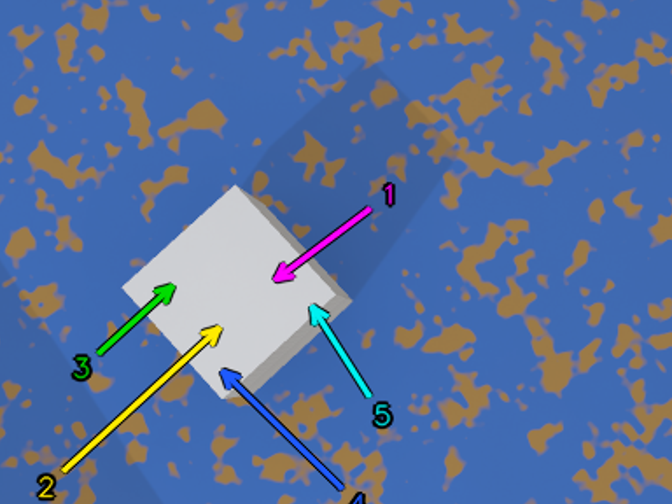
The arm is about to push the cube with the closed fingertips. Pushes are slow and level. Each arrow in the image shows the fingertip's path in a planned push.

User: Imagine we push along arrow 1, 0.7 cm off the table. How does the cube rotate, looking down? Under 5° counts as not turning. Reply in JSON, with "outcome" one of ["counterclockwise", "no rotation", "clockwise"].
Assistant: {"outcome": "no rotation"}
